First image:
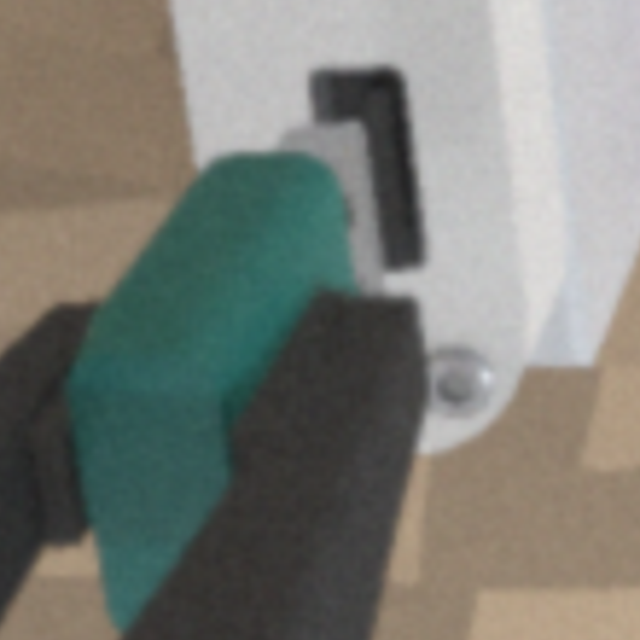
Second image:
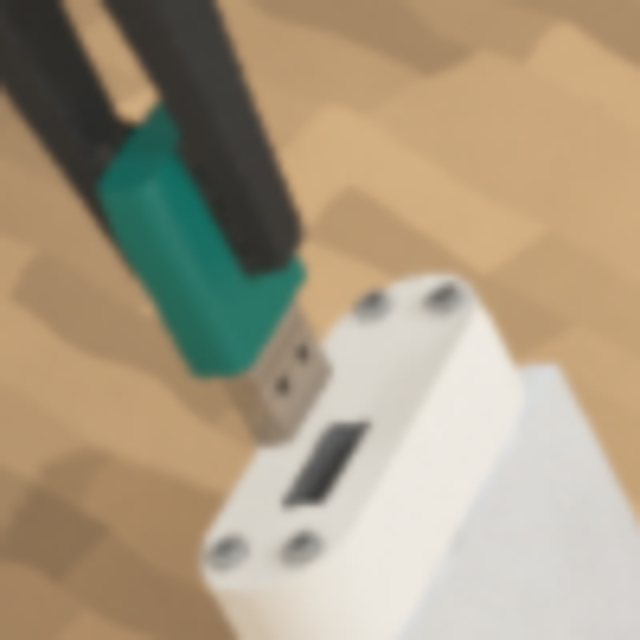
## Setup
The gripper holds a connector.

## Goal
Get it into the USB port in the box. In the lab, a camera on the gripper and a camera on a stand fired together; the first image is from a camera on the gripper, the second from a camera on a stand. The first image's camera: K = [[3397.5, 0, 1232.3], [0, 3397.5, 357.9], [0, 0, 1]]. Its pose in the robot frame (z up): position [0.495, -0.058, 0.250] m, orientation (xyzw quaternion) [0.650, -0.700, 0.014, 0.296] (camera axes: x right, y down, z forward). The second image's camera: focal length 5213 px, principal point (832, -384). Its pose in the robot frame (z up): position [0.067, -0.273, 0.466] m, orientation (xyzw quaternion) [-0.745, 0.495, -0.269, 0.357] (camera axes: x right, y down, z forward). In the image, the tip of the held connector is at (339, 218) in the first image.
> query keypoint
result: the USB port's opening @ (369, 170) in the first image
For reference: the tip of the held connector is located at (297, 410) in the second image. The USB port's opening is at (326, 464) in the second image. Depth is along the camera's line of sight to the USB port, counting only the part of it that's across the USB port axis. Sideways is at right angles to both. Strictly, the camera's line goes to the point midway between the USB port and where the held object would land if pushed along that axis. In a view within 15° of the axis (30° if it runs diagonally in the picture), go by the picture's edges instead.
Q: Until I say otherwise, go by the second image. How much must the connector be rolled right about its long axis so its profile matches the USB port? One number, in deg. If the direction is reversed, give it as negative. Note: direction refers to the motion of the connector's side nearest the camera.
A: 0
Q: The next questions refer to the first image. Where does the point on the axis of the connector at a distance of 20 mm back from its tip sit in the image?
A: (251, 358)
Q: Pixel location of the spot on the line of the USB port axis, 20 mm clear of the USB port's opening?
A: (287, 301)
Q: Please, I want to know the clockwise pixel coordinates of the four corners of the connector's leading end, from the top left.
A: (287, 123), (364, 121), (390, 310), (314, 312)
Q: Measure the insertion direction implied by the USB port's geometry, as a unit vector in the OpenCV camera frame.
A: [0.00, -0.41, 0.91]
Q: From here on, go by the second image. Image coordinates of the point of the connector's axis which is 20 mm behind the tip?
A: (220, 268)
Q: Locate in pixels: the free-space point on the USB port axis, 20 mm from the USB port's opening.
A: (250, 323)
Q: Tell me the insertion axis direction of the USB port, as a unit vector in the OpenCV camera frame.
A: [0.36, 0.82, 0.44]
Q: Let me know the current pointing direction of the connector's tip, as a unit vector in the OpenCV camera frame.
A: [0.36, 0.82, 0.44]
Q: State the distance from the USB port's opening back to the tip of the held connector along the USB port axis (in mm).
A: 7.7
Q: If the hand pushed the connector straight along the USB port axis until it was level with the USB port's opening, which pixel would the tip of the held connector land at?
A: (326, 464)
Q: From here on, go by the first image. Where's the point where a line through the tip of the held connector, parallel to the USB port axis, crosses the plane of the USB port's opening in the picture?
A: (369, 170)
